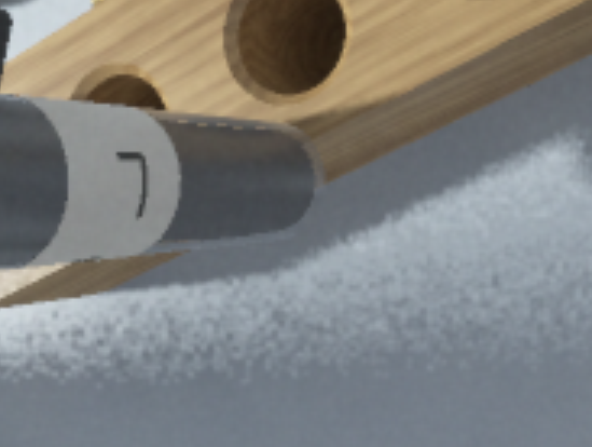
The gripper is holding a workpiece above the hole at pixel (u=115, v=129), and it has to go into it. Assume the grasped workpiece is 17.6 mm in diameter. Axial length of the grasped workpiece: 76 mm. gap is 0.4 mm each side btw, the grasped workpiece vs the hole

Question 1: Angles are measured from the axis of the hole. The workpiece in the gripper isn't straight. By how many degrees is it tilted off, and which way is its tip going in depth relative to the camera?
2°, tip toward the camera
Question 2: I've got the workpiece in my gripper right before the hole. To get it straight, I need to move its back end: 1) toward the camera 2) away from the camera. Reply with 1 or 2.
1
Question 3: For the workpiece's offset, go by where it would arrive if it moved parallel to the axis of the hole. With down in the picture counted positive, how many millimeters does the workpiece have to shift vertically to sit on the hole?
-6.4 mm
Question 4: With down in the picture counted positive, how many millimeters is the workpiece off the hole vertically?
6.4 mm
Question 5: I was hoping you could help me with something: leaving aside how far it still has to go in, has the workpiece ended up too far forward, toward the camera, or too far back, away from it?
forward
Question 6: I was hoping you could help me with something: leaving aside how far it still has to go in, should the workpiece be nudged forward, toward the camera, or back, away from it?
back
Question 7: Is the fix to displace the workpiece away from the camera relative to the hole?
Yes
